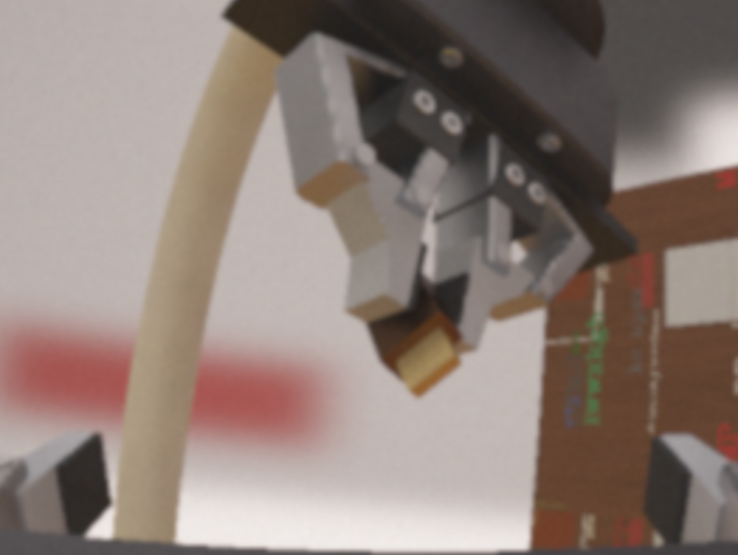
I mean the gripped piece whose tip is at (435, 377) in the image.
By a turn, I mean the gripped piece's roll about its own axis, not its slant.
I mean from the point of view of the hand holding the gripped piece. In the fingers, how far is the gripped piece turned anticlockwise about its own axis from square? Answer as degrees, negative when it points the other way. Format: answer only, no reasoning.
12
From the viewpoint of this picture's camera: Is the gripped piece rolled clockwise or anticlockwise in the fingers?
clockwise
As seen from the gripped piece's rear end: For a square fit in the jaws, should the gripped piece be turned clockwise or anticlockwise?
clockwise
